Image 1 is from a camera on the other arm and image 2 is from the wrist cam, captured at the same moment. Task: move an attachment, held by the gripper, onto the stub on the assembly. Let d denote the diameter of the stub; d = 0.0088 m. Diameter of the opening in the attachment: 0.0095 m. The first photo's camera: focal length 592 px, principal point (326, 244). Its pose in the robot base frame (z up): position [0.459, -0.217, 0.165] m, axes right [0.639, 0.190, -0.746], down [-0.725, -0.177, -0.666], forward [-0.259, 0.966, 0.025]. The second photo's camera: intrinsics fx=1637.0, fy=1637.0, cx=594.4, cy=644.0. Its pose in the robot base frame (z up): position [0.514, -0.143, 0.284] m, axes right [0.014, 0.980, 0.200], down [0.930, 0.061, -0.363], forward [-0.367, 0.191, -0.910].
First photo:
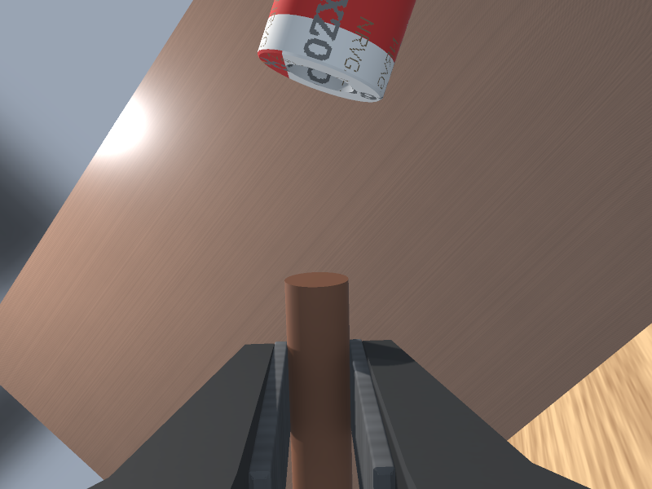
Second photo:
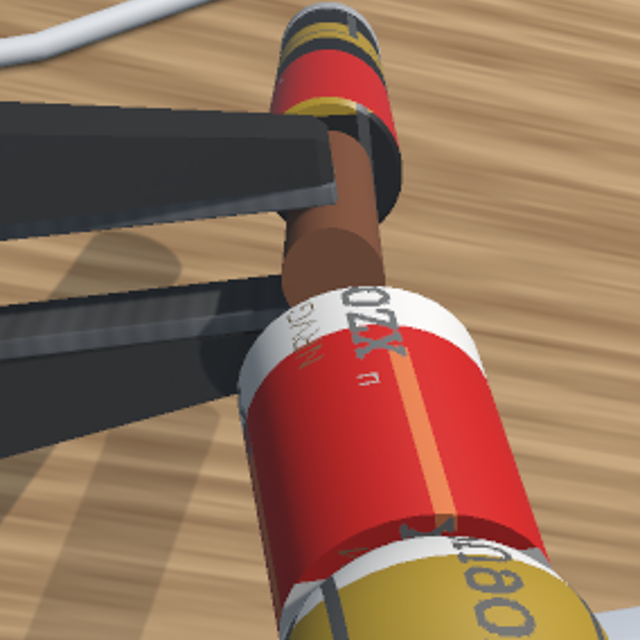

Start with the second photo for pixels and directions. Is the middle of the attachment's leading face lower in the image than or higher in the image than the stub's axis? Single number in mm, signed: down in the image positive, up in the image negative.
1.1

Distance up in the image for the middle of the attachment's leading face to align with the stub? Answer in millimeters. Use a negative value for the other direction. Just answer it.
1.1

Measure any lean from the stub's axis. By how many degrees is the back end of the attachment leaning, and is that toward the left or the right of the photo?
7°, toward the right.

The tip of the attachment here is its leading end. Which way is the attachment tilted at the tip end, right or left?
Left

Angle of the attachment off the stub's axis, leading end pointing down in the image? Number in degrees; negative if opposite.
-20

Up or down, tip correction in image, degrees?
Down 20°
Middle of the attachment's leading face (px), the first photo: (319, 78)
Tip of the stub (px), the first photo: (316, 279)
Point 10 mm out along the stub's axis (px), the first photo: (314, 206)
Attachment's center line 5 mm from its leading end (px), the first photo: (331, 42)
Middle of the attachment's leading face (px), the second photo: (361, 387)
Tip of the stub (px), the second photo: (333, 279)
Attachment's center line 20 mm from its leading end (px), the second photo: (411, 580)
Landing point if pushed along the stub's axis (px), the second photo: (355, 291)
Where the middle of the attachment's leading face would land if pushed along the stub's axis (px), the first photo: (324, 276)
